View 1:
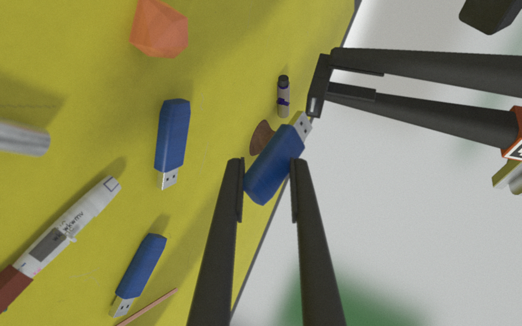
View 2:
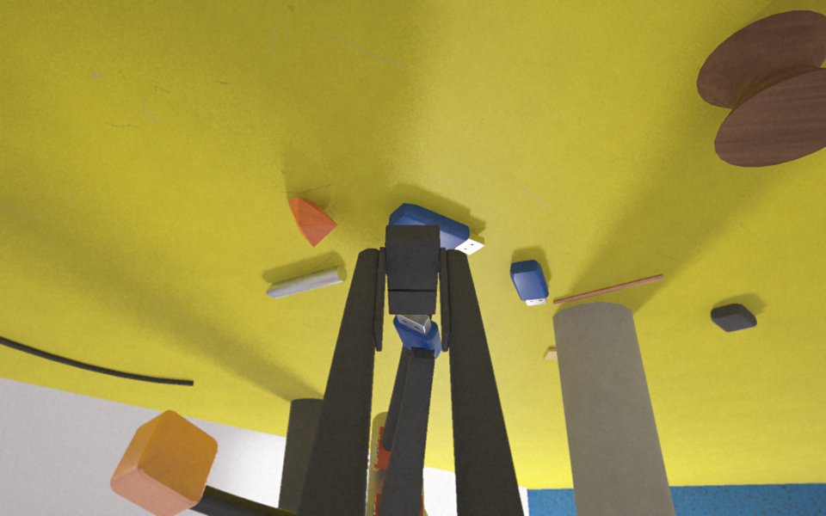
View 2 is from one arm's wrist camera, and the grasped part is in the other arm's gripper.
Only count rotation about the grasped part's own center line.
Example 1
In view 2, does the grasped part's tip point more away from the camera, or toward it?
toward
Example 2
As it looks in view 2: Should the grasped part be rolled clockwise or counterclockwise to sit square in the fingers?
counterclockwise
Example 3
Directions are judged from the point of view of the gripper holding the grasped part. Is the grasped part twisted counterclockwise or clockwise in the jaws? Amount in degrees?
33° counterclockwise
